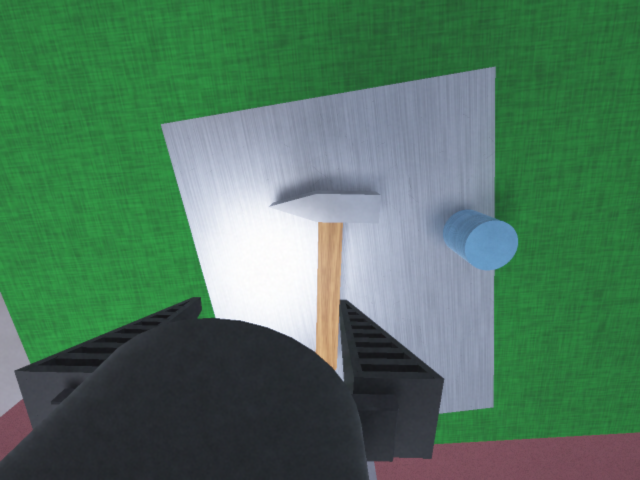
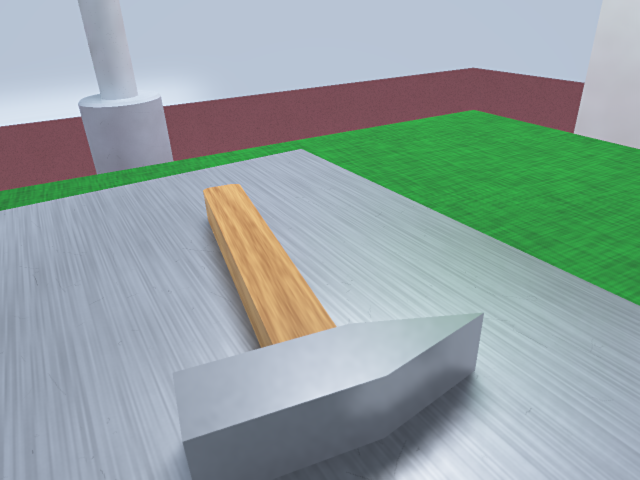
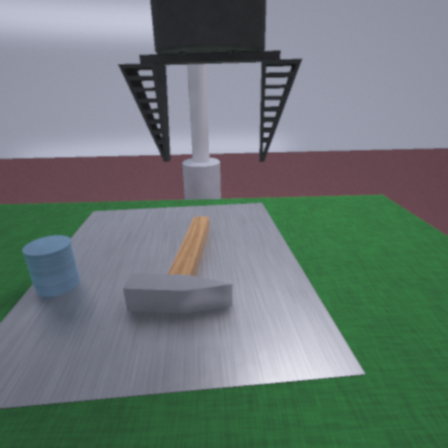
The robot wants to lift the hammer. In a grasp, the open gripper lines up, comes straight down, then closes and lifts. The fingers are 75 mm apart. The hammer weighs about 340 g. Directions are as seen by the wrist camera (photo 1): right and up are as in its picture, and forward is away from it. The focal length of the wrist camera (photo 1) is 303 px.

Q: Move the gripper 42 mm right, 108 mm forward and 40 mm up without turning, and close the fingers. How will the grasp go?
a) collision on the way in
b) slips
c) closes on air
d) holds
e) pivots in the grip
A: d
